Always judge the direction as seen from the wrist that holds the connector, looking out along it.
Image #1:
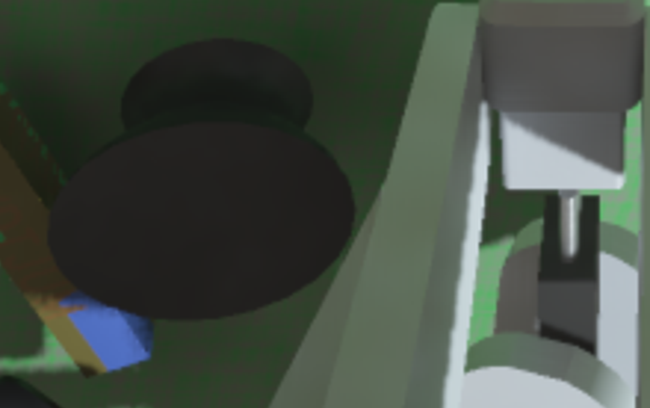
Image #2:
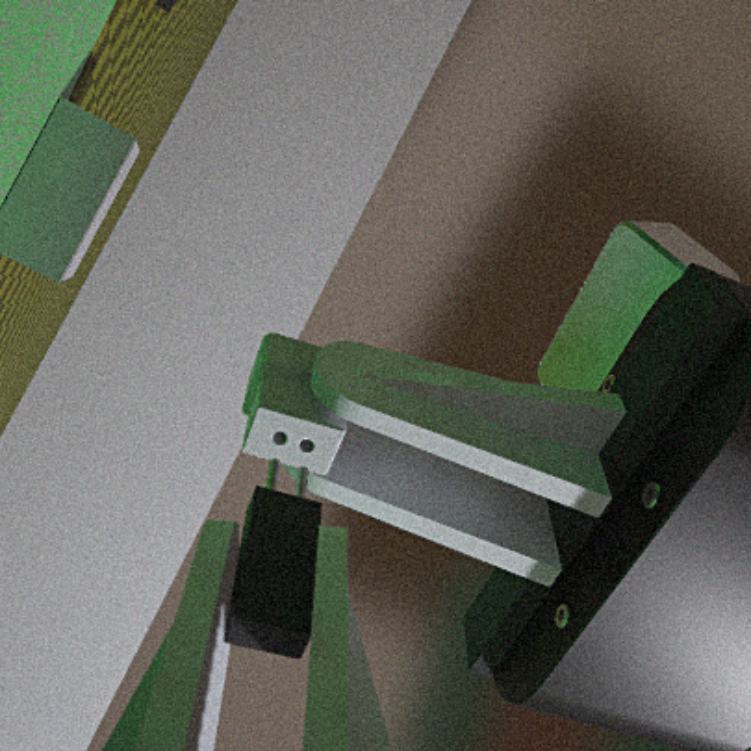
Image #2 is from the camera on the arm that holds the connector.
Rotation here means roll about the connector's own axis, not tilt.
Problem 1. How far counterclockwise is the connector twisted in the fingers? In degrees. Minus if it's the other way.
-15.4

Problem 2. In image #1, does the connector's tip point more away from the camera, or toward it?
Toward

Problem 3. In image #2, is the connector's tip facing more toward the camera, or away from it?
Away
